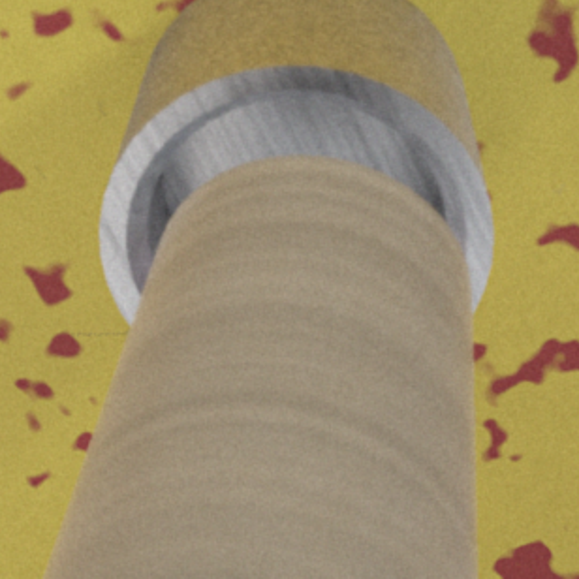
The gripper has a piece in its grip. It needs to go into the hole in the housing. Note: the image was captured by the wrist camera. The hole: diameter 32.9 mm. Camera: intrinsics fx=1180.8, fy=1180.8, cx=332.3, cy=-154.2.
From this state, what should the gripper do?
Swing the piece's tail end 5.3° right and 4.7° closer to the camera, pivoting on its tip. Move the piece 1.7 mm left and 3.2 mm farther from the camera. Then slide it straight in.
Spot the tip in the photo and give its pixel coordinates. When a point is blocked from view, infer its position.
[312, 288]
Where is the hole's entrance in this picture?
[296, 244]
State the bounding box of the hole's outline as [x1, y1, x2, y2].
[144, 107, 448, 370]
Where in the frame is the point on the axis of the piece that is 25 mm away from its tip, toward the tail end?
[276, 513]
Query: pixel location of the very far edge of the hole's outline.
[292, 370]
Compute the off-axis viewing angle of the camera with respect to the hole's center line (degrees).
35.0°
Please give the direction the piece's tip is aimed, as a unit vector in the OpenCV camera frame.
[0.10, -0.35, 0.93]
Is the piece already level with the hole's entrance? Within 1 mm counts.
no
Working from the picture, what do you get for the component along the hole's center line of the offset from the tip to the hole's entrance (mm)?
11.7 mm
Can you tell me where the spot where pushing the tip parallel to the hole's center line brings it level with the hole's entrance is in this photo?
[313, 219]
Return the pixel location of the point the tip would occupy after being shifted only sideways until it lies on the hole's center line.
[293, 315]
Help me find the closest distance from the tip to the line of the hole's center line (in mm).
3.6 mm
